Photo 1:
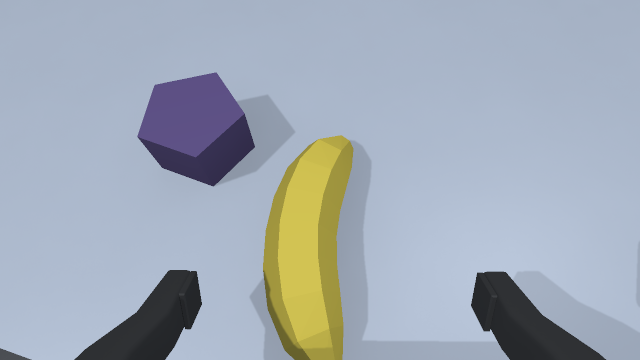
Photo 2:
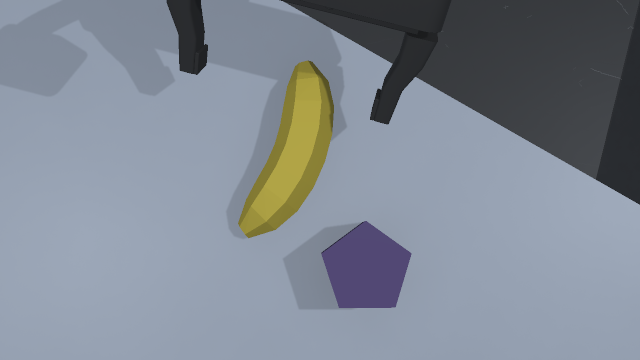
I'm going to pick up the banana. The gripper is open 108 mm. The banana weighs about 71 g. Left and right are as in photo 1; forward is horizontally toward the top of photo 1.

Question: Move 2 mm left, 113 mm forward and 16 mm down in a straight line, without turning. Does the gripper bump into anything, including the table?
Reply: Yes.
